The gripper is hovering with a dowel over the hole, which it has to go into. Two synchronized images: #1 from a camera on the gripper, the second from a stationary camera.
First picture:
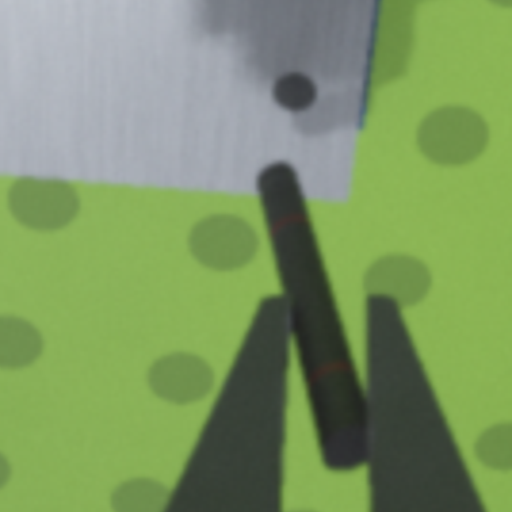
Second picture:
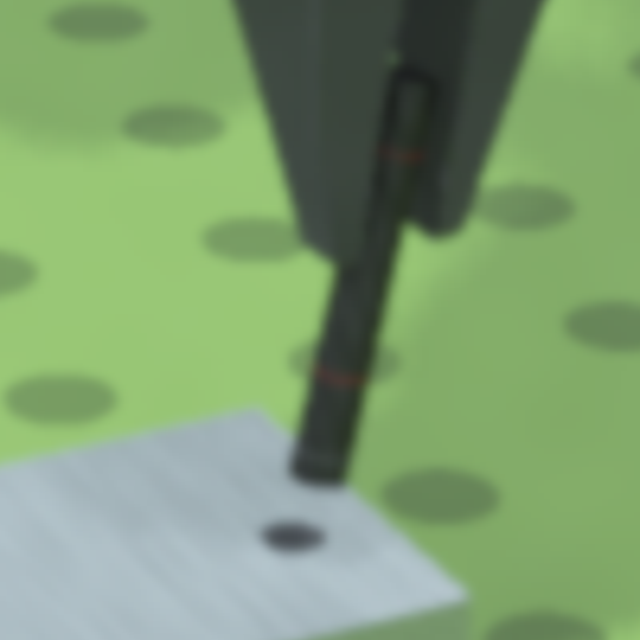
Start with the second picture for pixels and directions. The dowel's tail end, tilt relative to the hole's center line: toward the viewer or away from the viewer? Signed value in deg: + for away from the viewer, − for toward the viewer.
+8
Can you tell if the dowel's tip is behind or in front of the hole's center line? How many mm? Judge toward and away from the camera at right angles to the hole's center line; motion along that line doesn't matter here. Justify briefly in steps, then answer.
The second picture: leading end at (316, 478), hole at (292, 537)
The first picture: leading end at (276, 179), hole at (294, 92)
Let g be the gap along the axis, d the offset away from the second picture's camera, and s the offset to the right in the second picture
s ≈ 1.9 mm
In the second picture it looks 4.9 mm out along the axis: 0.88 g + 0.48 d = 4.9
In the first picture it looks 10.1 mm out along the axis: 0.57 g - 0.71 d + 0.42 s = 10.1
Solving: g = 8.8 mm, d = -6.0 mm
So: 6.0 mm in front
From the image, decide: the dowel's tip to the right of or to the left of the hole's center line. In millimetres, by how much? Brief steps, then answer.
Leading end at (316, 478), hole at (292, 537)
Gap along the axis ≈ 8.9 mm
Pushed straight in, it lands at (314, 571)
Its miss has a component of 22.7 px to the right
Scale that way ≈ 11.73 px/mm
Offset = 22.7 / 11.73 = 1.9 mm
So: 1.9 mm right
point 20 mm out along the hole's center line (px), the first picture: (286, 202)
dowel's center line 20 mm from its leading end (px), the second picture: (368, 255)
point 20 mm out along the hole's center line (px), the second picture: (296, 327)
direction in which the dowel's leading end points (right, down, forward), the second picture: [-0.21, 0.89, 0.40]
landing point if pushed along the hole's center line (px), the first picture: (281, 132)
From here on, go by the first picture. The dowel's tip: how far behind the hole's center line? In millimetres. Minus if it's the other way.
+6.2
